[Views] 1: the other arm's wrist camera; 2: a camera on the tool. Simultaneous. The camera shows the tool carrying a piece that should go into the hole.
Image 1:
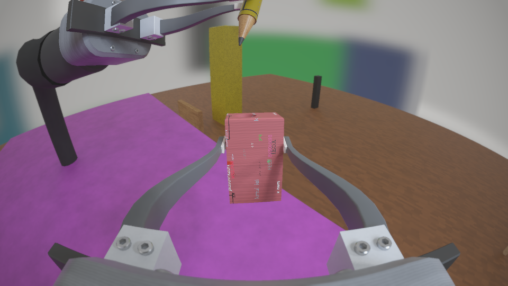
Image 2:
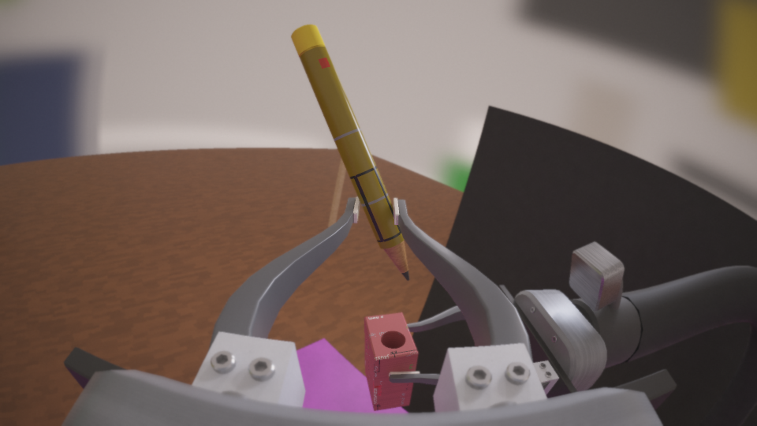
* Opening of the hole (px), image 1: (245, 115)
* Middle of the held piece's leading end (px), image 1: (239, 45)
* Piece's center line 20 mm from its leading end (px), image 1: (246, 21)
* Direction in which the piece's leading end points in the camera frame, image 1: [-0.20, 0.97, -0.11]
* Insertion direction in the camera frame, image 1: [0.01, 0.96, 0.28]
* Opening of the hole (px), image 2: (393, 339)
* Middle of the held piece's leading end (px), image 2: (408, 280)
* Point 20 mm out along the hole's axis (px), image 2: (395, 315)
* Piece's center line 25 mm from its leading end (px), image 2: (389, 236)
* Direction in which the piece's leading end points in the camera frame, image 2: [0.38, 0.90, 0.21]
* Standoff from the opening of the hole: 46 mm
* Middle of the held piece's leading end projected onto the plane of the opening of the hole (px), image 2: (402, 342)
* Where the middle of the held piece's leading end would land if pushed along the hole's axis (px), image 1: (240, 116)

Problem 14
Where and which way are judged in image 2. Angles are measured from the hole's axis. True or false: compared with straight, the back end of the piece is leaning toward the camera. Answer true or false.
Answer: false

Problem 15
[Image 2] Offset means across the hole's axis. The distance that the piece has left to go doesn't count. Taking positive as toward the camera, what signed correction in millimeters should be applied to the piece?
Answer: -2 mm

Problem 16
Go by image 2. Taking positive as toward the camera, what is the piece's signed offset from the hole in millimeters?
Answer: +2 mm

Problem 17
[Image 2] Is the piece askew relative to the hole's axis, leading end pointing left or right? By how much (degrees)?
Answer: 24.5° right

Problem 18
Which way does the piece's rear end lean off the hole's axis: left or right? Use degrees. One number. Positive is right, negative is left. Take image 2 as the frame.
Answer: -24.5
